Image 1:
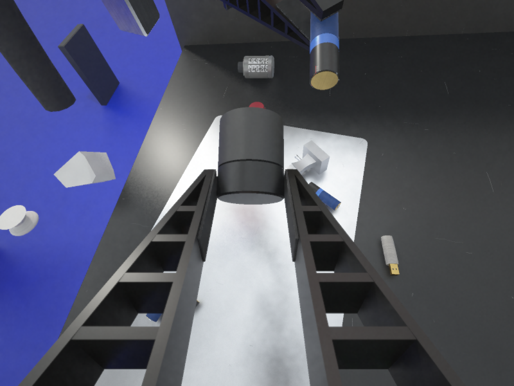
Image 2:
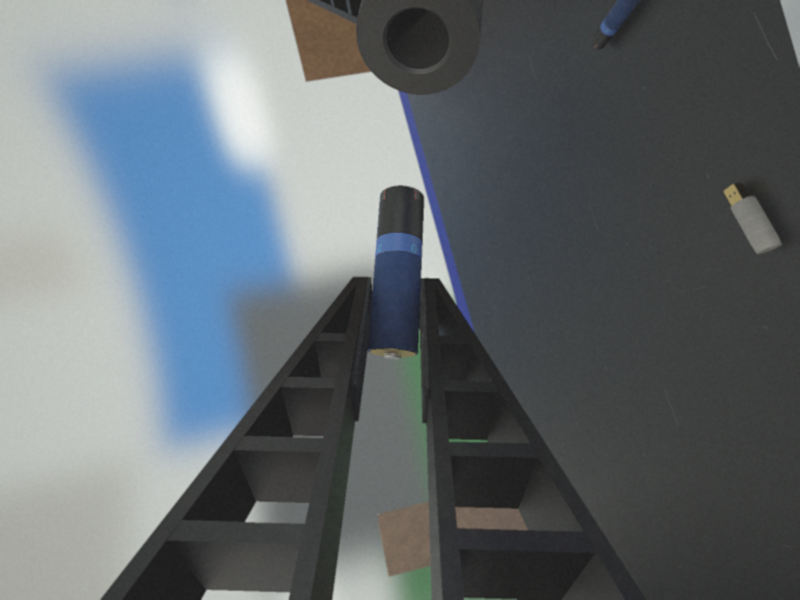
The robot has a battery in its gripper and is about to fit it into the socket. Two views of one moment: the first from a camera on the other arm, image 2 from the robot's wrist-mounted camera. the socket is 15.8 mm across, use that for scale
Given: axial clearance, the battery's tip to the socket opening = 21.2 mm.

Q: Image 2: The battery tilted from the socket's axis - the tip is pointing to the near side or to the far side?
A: near side

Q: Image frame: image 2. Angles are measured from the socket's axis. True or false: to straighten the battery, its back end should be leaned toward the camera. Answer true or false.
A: true

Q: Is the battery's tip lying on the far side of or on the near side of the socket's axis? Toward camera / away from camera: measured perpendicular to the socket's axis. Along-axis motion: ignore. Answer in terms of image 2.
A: far side

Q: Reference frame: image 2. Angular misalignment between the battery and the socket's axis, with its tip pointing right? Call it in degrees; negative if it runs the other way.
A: -5
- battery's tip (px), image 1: [324, 81]
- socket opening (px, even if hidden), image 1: [251, 123]
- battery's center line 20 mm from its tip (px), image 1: [324, 48]
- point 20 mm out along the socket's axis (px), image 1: [252, 87]
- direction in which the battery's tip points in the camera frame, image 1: [-0.07, 0.96, -0.27]
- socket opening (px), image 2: [417, 43]
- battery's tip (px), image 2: [402, 197]
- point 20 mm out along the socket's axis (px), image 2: [407, 104]
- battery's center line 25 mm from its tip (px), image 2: [397, 270]
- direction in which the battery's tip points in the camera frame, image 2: [0.05, -0.95, 0.29]
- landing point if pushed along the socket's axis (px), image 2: [410, 144]
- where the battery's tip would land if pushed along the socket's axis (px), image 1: [326, 120]

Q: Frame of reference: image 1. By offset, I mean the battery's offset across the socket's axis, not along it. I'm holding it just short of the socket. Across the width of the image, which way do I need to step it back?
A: To the left.

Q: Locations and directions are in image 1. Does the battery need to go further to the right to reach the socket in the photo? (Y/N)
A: N

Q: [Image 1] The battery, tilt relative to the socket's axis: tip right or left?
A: left
